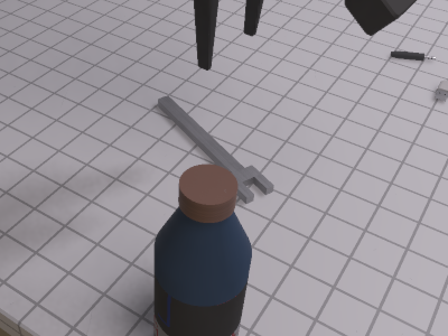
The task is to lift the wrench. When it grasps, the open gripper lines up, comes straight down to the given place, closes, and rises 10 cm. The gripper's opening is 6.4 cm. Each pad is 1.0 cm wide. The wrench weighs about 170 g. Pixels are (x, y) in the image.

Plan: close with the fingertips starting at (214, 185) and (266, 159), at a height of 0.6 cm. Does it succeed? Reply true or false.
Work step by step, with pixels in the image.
Way in: clear.
The fingers overlap it by 0.2 cm from their tips.
Width at the pads: 3.0 cm
Once gripped, the pads press on it head-on.
Weight: about 170 g
Center of mass: (211, 147), 4.6 cm horizontally from the middle of where it's gripped
The pads can hold that.
Answer: true
